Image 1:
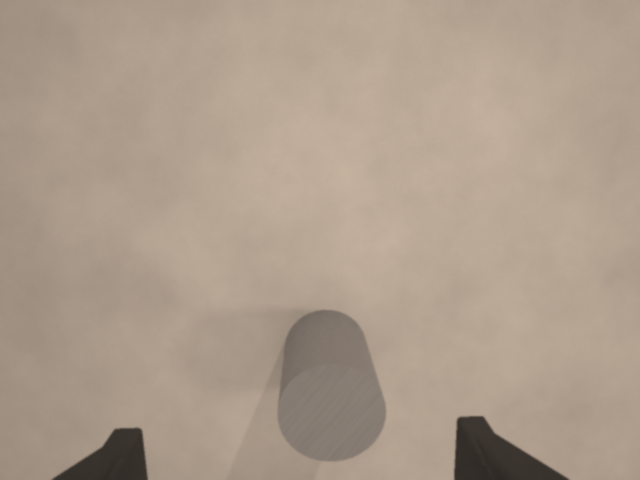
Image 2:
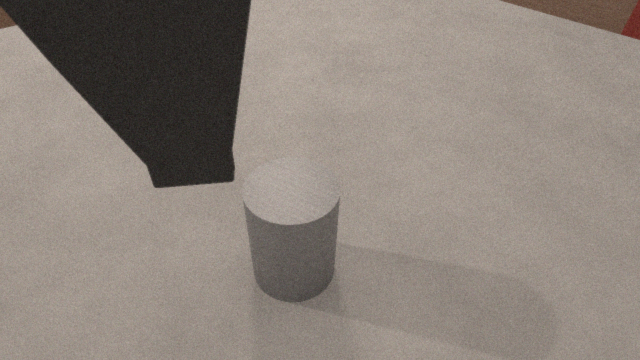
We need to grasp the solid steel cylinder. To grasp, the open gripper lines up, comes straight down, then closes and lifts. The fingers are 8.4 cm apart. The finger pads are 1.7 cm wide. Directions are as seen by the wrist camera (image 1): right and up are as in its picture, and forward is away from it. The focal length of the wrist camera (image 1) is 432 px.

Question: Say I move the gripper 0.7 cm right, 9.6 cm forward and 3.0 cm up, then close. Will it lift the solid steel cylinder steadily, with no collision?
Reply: No.

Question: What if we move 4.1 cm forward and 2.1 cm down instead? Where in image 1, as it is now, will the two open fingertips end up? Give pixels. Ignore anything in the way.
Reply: (191, 458) and (420, 450)
